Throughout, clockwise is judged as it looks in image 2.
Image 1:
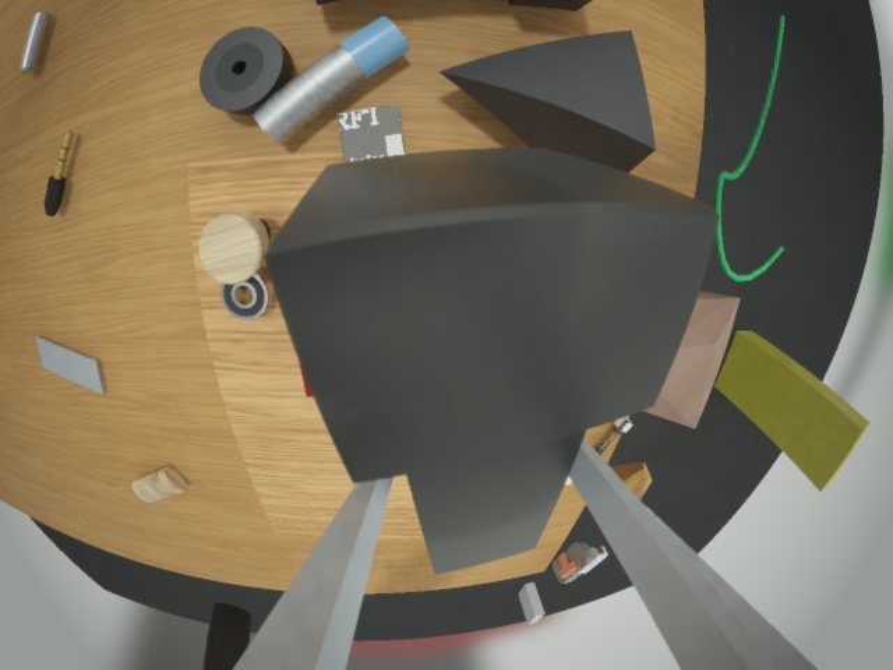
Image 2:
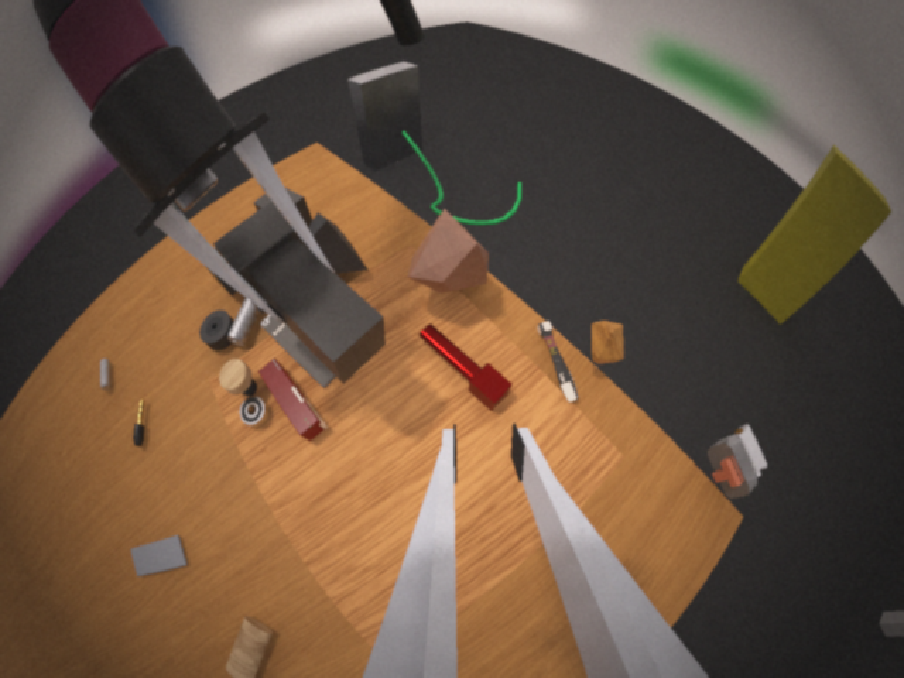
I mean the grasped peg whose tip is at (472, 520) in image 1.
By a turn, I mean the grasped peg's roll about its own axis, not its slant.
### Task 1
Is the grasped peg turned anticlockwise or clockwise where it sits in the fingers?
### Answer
clockwise

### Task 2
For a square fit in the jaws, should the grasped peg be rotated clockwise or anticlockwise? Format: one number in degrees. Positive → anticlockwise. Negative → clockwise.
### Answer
+13
